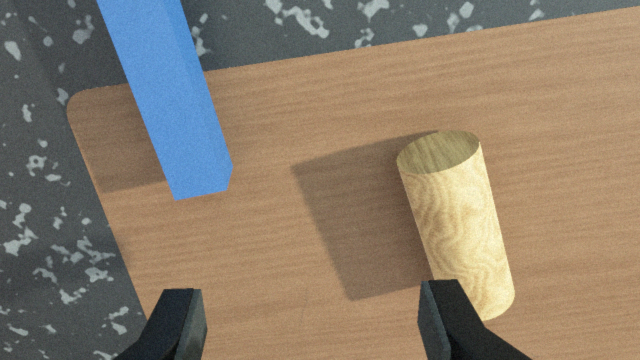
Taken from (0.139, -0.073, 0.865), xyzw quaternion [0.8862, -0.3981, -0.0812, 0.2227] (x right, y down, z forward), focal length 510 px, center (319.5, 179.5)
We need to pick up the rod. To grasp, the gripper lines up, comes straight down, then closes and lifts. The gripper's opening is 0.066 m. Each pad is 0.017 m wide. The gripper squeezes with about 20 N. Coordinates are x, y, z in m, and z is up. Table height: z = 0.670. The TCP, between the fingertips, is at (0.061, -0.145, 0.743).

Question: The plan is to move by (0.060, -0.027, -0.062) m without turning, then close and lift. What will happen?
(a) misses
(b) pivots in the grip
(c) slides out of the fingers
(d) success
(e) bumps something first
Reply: d

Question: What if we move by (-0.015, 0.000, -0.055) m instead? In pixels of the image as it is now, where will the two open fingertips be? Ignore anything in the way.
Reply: (204, 239) and (364, 234)
